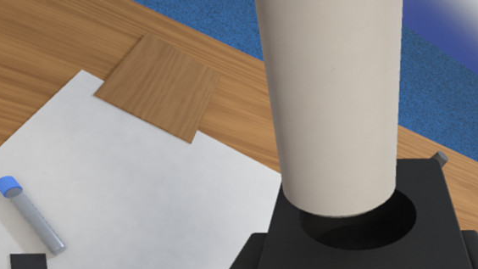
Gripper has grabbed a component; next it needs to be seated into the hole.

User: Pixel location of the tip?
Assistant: [339, 189]
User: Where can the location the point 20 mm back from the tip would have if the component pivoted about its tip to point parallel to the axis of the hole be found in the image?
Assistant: [335, 115]
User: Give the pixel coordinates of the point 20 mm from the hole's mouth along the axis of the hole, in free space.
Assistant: [356, 144]
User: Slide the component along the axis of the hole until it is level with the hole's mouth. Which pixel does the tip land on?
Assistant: [340, 211]
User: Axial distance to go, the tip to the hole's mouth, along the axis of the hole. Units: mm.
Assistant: 7.2 mm
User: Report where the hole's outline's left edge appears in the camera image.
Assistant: [299, 214]
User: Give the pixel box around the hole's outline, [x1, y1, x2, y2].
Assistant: [299, 181, 416, 250]
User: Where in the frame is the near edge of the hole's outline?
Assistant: [360, 250]
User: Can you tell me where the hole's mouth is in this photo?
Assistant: [357, 212]
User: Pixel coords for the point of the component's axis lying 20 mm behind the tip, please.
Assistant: [335, 116]
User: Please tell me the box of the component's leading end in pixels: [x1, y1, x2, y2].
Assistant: [291, 165, 387, 217]
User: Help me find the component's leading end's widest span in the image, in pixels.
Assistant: 95
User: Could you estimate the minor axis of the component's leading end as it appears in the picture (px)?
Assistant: 52
